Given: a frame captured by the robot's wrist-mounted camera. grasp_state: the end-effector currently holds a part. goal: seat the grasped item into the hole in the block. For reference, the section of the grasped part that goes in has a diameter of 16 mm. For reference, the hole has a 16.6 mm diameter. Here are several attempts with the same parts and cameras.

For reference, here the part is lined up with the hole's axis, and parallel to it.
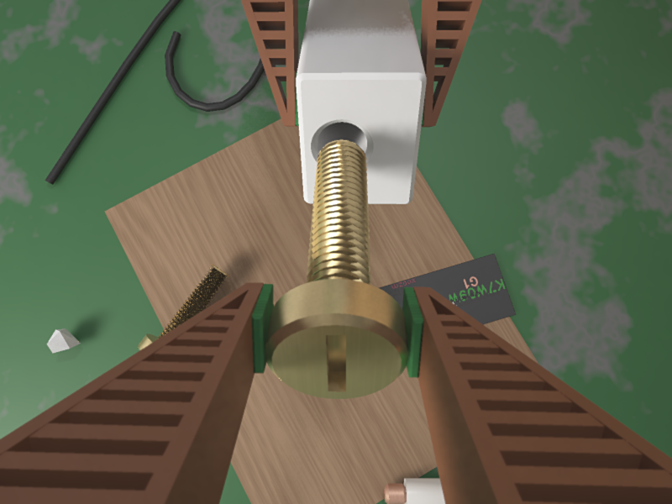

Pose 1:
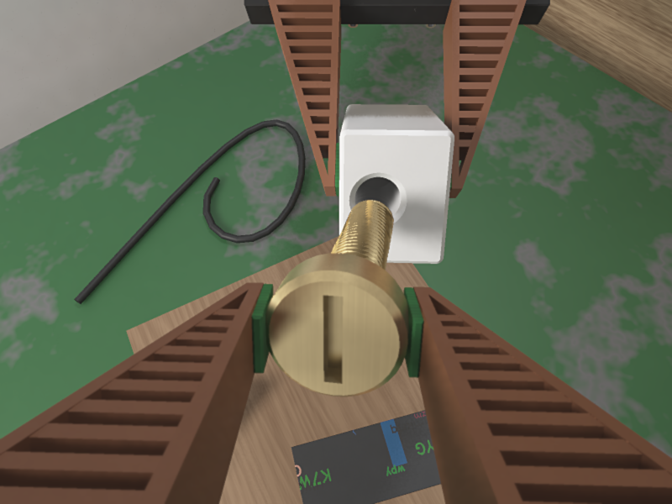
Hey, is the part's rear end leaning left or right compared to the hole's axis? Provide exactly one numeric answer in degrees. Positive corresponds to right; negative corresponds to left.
-6
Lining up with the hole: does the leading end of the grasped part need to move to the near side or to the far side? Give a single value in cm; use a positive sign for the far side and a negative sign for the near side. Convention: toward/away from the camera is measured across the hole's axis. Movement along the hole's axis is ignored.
-0.38
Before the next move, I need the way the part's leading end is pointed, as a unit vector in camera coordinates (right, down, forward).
[0.16, -0.38, 0.91]

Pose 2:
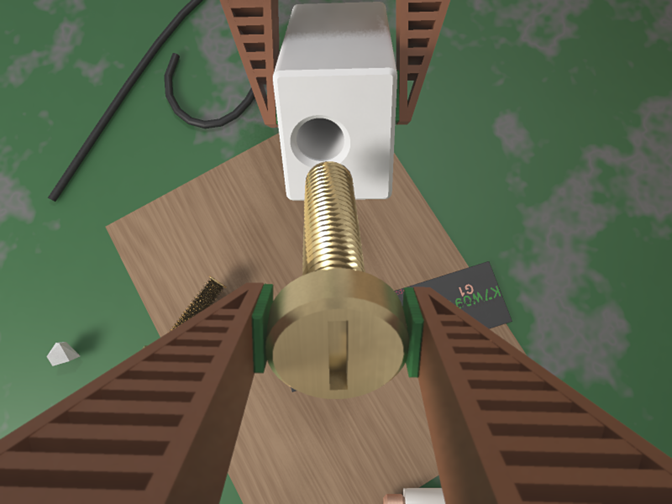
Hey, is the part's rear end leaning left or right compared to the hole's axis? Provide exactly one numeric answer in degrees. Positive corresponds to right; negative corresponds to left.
3
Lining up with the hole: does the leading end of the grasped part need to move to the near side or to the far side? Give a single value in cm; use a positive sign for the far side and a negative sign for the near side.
-0.62
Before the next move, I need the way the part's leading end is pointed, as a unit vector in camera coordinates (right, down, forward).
[-0.04, -0.59, 0.81]

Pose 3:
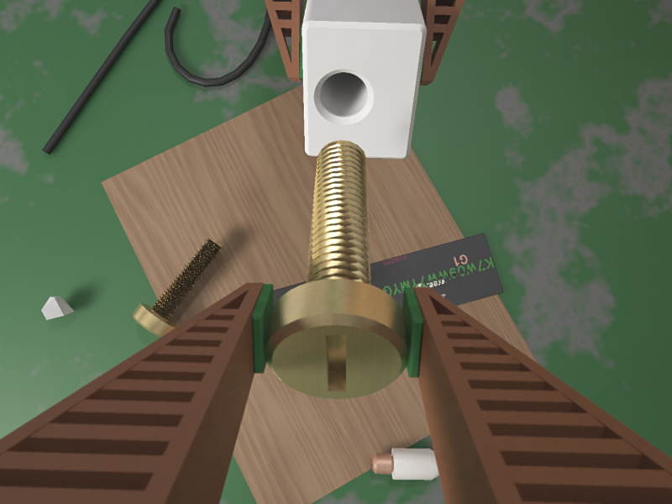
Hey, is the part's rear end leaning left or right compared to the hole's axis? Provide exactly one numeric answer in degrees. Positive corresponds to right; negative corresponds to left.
0
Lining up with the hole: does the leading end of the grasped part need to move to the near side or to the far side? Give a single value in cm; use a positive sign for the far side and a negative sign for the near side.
-0.84
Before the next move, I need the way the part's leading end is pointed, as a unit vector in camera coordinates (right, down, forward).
[0.02, -0.69, 0.72]

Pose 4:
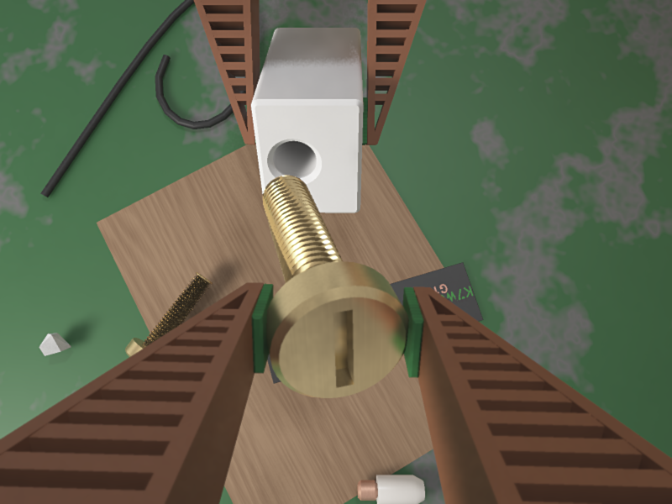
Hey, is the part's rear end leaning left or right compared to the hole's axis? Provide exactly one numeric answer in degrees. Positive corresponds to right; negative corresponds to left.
13
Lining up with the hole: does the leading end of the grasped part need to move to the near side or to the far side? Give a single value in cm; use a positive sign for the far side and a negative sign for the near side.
0.42
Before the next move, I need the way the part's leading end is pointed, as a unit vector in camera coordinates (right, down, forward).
[-0.24, -0.51, 0.83]

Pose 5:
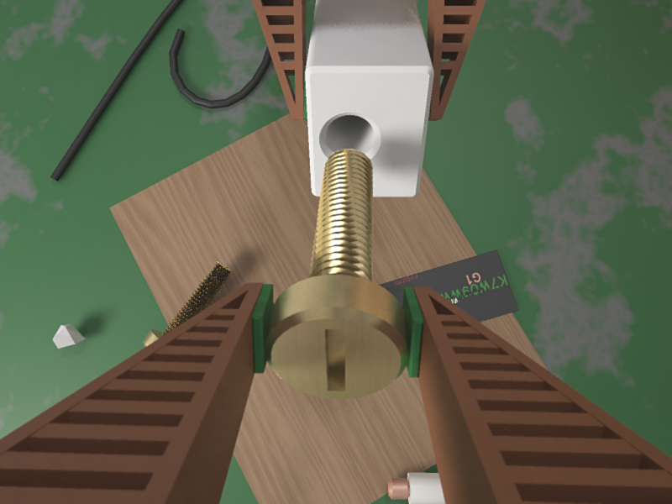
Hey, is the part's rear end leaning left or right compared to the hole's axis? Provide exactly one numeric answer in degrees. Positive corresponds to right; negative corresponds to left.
-2
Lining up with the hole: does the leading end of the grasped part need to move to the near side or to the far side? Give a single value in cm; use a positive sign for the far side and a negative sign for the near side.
-0.38
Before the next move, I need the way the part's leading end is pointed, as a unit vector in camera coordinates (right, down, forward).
[0.05, -0.65, 0.76]

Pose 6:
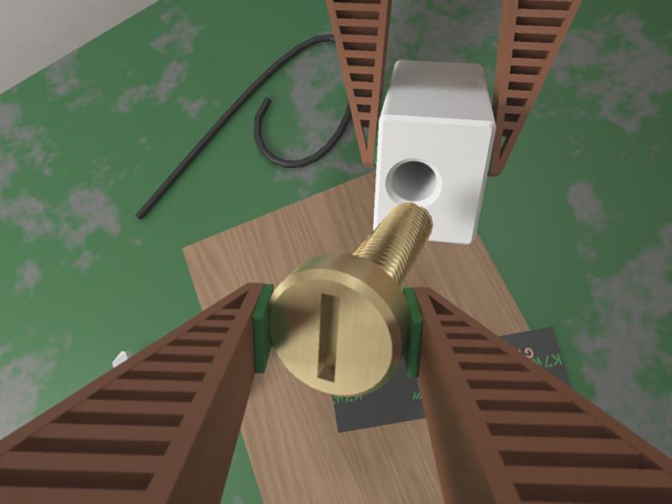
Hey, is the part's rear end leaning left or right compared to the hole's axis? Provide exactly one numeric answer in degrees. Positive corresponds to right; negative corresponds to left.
-11
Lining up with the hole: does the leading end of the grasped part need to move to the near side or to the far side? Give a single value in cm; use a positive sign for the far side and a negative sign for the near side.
-0.45
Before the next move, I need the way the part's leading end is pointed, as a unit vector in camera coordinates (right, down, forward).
[0.35, -0.36, 0.87]

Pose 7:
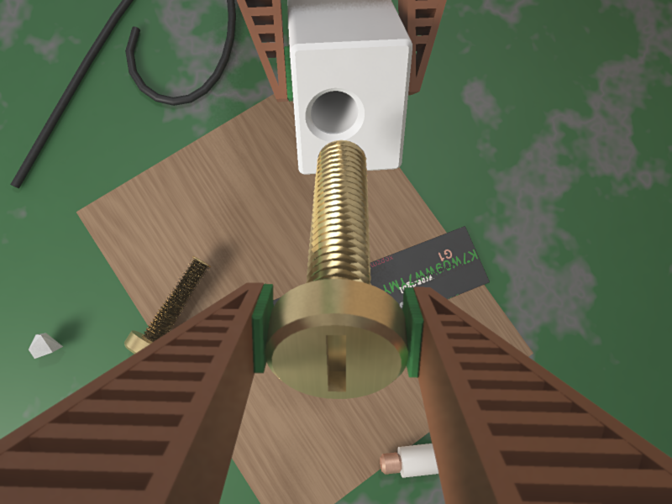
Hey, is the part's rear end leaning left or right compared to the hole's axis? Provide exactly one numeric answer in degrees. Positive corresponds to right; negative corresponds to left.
-6
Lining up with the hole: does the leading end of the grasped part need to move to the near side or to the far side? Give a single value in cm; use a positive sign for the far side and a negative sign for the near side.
-0.31
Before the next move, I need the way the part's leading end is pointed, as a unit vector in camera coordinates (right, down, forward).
[0.02, -0.69, 0.72]
